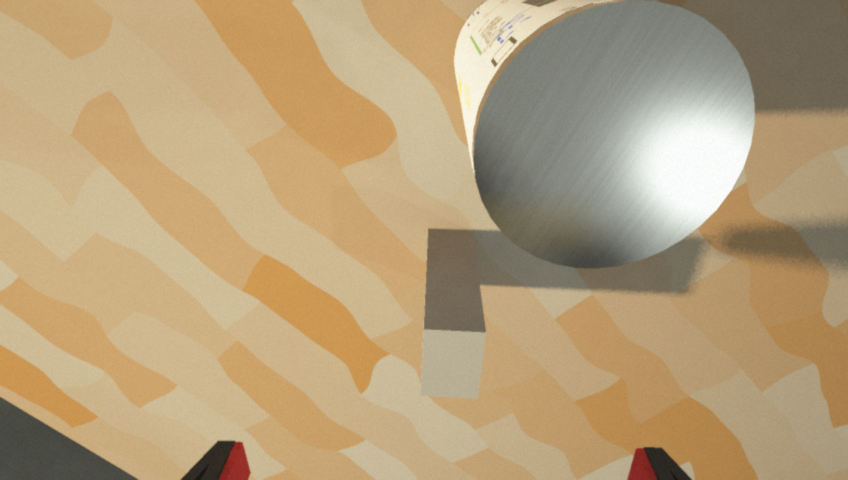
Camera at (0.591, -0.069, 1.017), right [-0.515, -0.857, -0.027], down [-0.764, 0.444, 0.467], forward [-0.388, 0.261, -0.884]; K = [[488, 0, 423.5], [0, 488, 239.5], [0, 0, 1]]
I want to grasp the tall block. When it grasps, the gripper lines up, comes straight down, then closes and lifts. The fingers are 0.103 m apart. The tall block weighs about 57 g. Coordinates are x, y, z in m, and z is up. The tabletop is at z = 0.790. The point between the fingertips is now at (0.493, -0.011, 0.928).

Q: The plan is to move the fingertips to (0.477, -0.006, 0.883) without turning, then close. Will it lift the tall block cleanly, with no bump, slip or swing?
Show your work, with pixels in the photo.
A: Open fingertips: (310, 382) and (591, 385)
Their height above the table: 0.093 m
Way in: clear.
Between the pads: nothing. They close 0.010 m short of it.
Answer: No
